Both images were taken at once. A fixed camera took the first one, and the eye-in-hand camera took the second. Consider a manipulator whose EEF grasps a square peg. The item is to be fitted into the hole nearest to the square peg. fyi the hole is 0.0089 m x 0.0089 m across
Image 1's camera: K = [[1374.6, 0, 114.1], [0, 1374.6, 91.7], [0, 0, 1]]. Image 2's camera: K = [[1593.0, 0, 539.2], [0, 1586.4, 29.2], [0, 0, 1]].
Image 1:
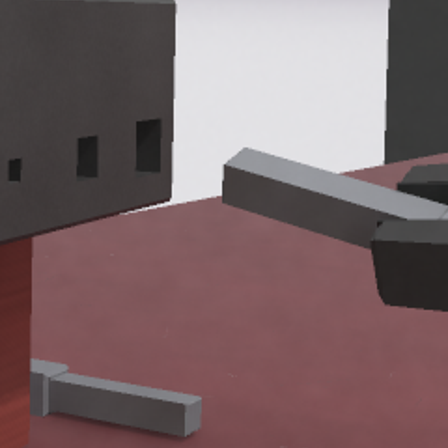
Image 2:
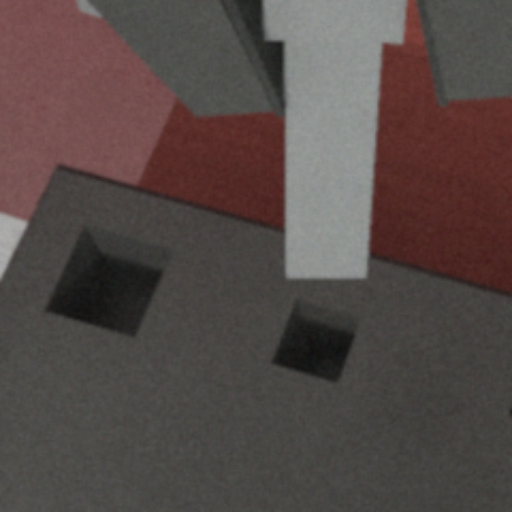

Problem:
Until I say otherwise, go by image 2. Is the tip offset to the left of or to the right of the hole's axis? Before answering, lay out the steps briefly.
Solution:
Tip at (326, 246), hole at (316, 340)
Gap along the axis ≈ 33.9 mm
Pushed straight in, it lands at (353, 348)
Its miss has a component of 33.4 px to the right
Scale that way ≈ 8.06 px/mm
Offset = 33.4 / 8.06 = 4.1 mm
Final answer: right
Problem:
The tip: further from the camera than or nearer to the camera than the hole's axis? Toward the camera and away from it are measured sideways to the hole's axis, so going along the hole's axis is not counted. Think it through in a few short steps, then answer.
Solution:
Image 2: tip at (326, 246), hole at (316, 340)
Image 1: tip at (231, 174), hole at (87, 158)
Let g be the gap along the axis, d the offset away from image 2's camera, and s the offset to the right in image 2
s ≈ 4.1 mm
In image 2 it looks 9.1 mm out along the axis: 0.34 g + 0.94 d - 0.03 s = 9.1
In image 1 it looks 27.5 mm out along the axis: 0.88 g + 0.32 d - 0.35 s = 27.5
Solving: g = 33.8 mm, d = -2.4 mm
Final answer: nearer
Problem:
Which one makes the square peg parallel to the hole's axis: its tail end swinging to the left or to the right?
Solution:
left
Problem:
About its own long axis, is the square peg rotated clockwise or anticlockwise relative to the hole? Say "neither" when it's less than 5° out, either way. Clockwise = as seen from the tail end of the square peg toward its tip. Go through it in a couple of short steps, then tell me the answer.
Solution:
Across its tip, its midline runs from (291, 246) to (361, 246)
Matched to the hole, that would run from (294, 236) to (359, 256)
So it's rolled about 20° anticlockwise
Final answer: anticlockwise
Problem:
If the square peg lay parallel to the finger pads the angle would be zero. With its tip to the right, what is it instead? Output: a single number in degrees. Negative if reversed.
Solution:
-9
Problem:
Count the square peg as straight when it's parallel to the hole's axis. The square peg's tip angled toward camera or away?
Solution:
toward
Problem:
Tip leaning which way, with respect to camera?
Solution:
Toward the camera.
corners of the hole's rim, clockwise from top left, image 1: (77, 138), (98, 135), (97, 177), (76, 182)
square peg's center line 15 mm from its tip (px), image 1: (303, 195)
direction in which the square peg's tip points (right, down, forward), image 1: [-0.84, -0.24, 0.49]
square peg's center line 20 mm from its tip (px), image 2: (330, 138)
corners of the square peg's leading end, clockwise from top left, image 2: (292, 217), (361, 217), (361, 276), (290, 276)
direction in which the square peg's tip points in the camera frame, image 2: [-0.12, 0.64, 0.76]
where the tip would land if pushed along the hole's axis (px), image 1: (76, 162)
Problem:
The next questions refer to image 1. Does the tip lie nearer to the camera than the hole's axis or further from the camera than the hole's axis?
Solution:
nearer
